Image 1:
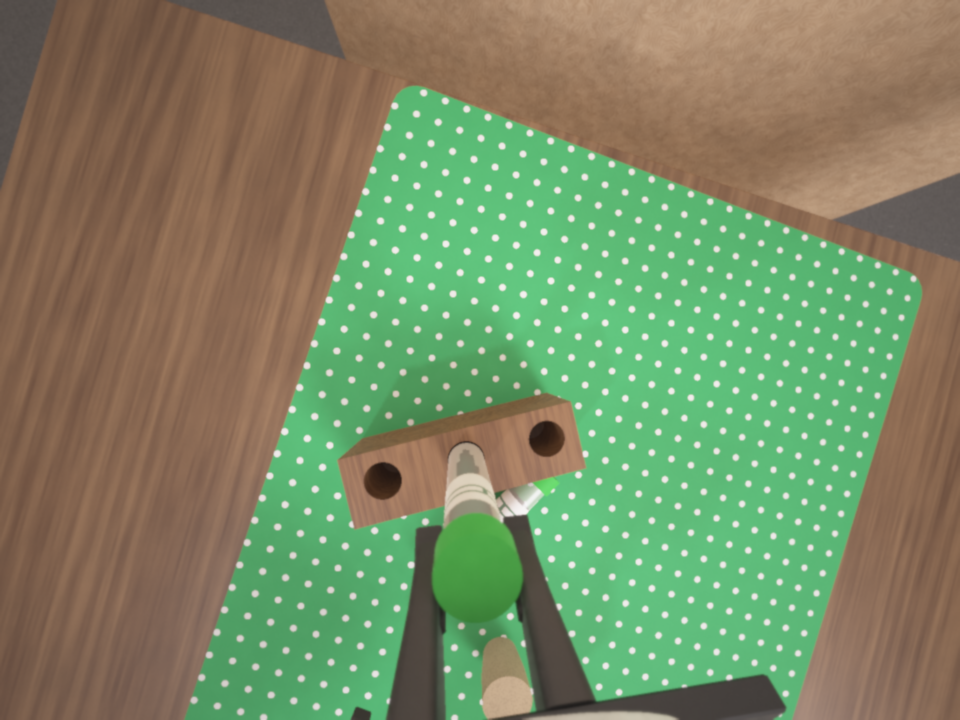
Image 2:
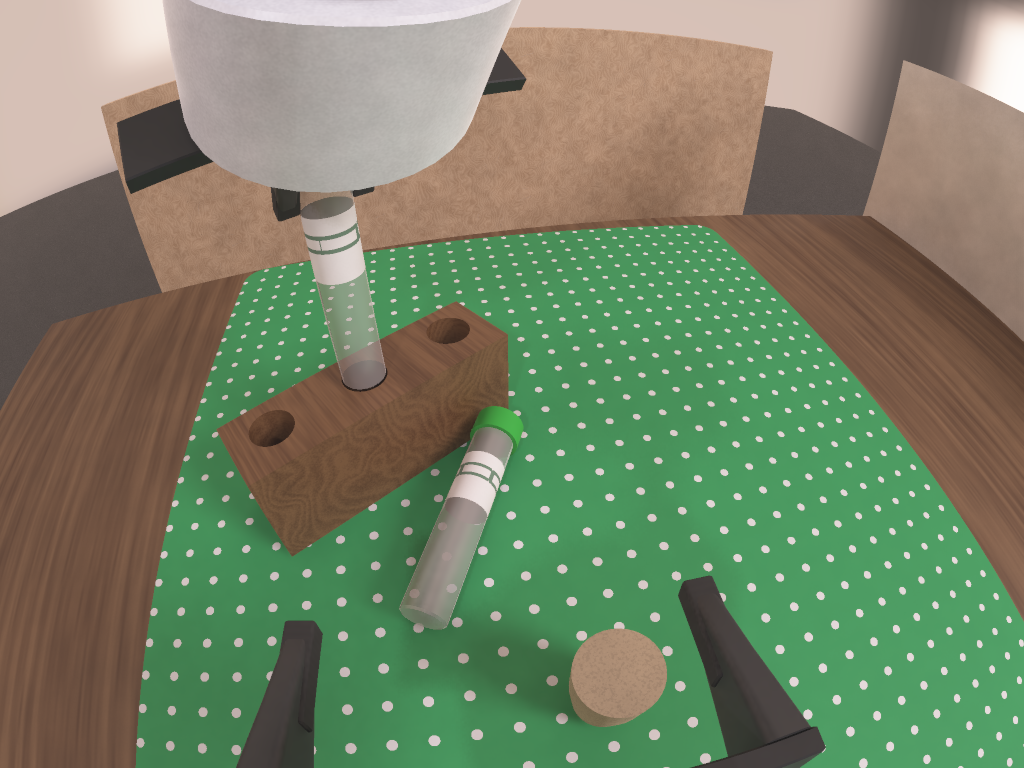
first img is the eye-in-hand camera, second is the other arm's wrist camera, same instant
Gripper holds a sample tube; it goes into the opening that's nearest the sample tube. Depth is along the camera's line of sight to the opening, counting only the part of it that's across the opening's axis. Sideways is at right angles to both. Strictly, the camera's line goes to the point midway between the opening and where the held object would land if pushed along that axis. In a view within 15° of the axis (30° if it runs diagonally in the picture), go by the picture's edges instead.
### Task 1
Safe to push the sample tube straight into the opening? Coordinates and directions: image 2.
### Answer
Yes. It's lined up and straight, so guide it straight in.
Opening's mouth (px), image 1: [466, 459]
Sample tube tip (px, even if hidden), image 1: [466, 460]
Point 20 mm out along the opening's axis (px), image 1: [467, 470]
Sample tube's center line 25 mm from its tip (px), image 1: [467, 474]
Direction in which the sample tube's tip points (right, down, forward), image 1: [-0.07, -0.01, 1.00]
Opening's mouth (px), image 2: [364, 375]
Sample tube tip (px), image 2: [364, 375]
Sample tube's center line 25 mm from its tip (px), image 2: [353, 330]
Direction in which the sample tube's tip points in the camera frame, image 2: [0.01, 0.73, 0.69]
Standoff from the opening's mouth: 0.2 mm
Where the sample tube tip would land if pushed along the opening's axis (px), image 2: [364, 375]
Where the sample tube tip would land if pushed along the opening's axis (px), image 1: [466, 460]
